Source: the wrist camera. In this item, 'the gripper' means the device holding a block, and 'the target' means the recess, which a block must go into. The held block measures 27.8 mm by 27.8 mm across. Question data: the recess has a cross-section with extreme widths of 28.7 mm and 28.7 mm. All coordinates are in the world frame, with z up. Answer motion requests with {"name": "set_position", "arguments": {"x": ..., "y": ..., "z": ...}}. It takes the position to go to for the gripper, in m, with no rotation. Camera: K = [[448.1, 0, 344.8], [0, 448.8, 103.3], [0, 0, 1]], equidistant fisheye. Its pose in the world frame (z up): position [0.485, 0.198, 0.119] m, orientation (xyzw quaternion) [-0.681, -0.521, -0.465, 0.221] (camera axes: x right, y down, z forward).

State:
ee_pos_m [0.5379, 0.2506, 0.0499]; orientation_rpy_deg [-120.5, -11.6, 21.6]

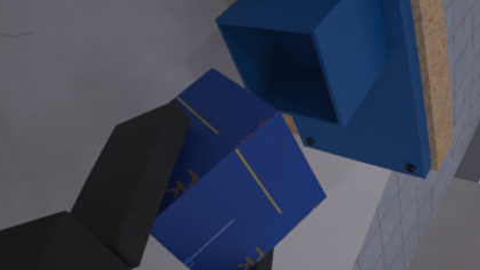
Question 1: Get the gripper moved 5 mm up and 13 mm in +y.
{"name": "set_position", "arguments": {"x": 0.5379, "y": 0.2636, "z": 0.0549}}
